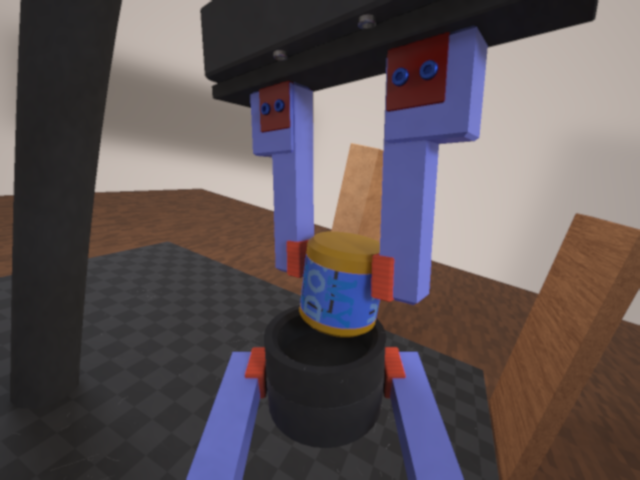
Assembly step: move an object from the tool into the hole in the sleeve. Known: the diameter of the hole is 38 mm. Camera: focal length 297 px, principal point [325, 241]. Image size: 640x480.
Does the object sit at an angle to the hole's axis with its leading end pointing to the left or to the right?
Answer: left
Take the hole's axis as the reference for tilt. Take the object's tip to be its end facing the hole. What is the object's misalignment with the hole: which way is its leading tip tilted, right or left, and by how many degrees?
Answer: Left, 7.8 degrees
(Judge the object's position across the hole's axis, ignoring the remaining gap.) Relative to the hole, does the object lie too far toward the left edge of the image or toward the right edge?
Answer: It lies too far toward the right edge.
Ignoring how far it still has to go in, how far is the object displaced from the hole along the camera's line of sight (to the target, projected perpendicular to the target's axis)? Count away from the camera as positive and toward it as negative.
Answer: +6.1 mm
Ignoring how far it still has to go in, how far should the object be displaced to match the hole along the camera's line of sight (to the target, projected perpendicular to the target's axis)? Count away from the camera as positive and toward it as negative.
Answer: -6.1 mm
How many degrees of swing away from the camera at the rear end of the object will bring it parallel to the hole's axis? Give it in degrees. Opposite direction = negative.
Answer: -0.2
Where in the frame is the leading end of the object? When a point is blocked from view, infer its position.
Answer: [336, 317]
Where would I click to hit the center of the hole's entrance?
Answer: [325, 330]
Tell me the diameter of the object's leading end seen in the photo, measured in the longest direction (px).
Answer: 66
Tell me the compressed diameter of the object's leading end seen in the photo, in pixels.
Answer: 35
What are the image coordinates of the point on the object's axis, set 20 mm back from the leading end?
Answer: [344, 272]
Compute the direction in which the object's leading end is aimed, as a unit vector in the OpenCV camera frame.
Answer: [-0.14, 0.95, 0.28]
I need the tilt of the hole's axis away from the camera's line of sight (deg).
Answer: 56.6
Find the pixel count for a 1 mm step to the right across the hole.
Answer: 2.5
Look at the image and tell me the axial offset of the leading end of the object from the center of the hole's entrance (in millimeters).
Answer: 2.5
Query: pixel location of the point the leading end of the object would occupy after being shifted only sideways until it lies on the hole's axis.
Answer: [325, 325]
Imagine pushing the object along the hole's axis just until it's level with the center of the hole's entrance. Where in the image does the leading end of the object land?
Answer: [336, 322]
